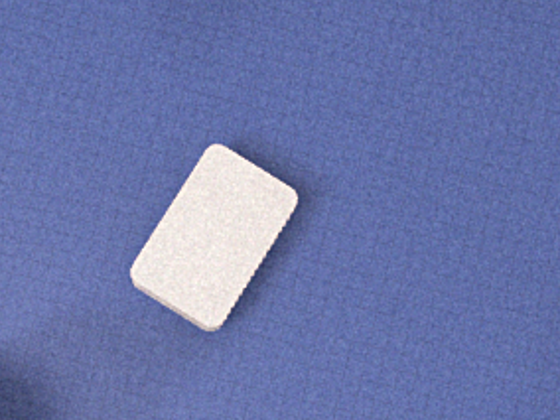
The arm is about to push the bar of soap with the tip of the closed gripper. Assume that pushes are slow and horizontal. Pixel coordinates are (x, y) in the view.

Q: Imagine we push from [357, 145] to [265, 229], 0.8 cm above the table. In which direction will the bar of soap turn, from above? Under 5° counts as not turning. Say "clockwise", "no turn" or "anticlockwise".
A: clockwise
